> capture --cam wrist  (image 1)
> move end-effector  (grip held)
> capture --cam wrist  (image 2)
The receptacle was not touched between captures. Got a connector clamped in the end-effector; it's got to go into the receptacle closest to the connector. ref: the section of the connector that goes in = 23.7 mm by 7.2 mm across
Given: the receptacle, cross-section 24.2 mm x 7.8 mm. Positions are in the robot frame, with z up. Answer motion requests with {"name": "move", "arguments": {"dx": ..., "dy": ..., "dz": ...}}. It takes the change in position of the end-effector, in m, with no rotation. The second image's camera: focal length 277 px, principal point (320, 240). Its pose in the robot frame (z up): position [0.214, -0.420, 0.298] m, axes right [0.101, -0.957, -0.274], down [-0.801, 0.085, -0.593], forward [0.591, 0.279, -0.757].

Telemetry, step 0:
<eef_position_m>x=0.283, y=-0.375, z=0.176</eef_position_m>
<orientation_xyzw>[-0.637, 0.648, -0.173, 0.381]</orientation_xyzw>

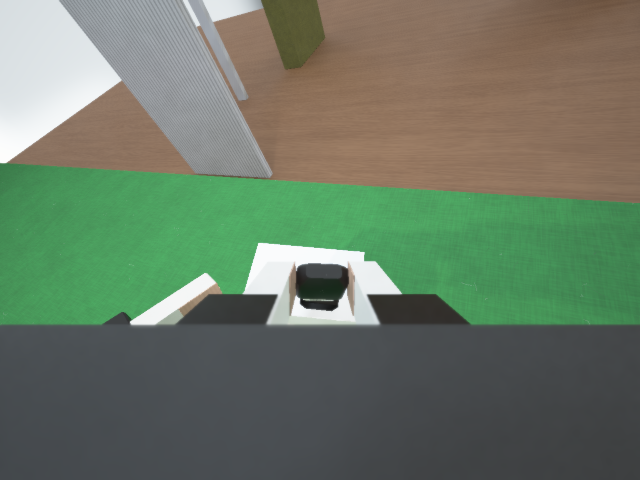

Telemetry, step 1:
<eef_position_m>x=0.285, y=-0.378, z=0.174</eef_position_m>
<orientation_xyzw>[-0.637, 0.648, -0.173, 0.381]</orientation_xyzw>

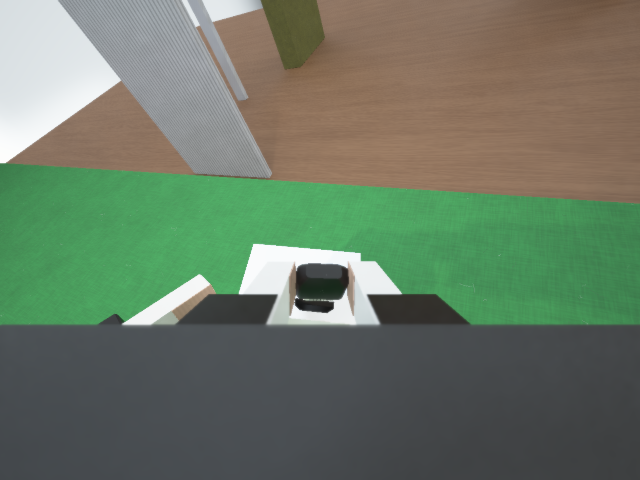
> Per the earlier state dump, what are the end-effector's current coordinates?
x=0.285, y=-0.378, z=0.174

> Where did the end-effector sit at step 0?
x=0.283, y=-0.375, z=0.176
